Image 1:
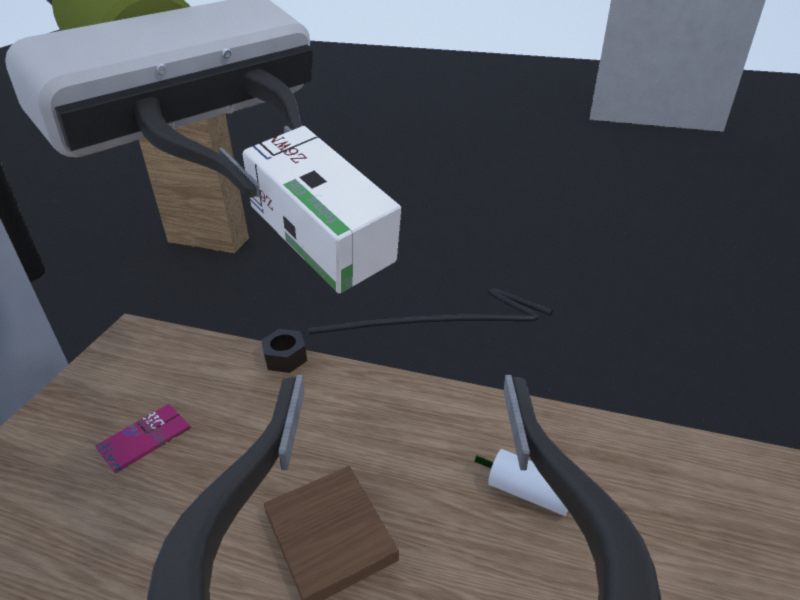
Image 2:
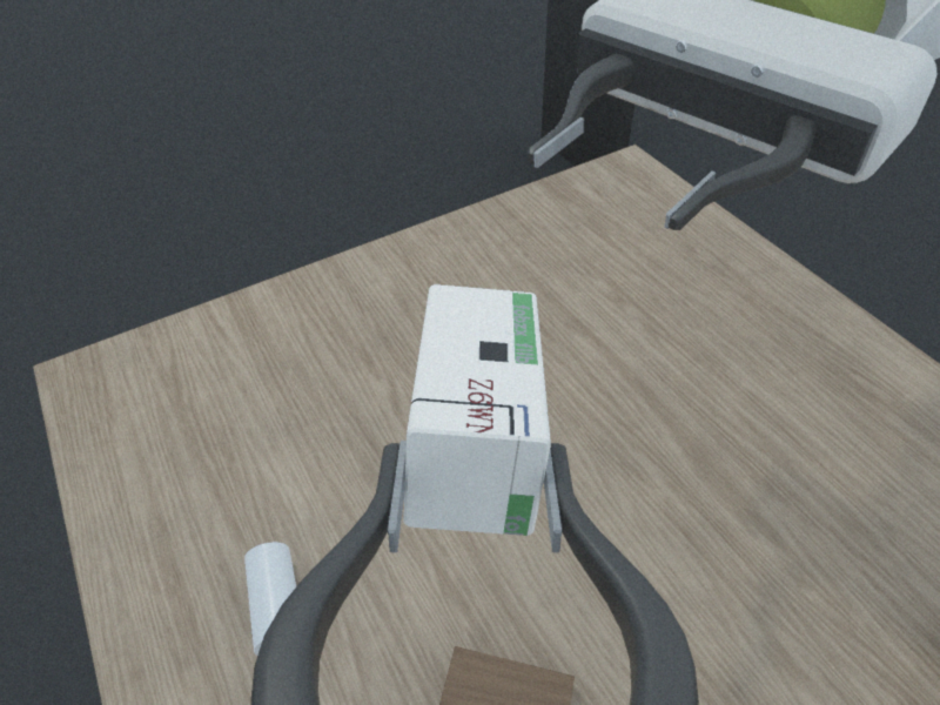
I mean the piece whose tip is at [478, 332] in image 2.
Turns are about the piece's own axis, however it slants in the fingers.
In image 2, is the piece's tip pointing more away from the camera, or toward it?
Away
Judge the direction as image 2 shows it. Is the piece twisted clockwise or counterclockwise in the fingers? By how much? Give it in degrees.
4.8 degrees clockwise
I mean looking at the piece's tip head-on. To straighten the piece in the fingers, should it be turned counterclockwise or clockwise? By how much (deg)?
4.8 degrees clockwise
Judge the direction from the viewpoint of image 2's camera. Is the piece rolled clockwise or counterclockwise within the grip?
Clockwise
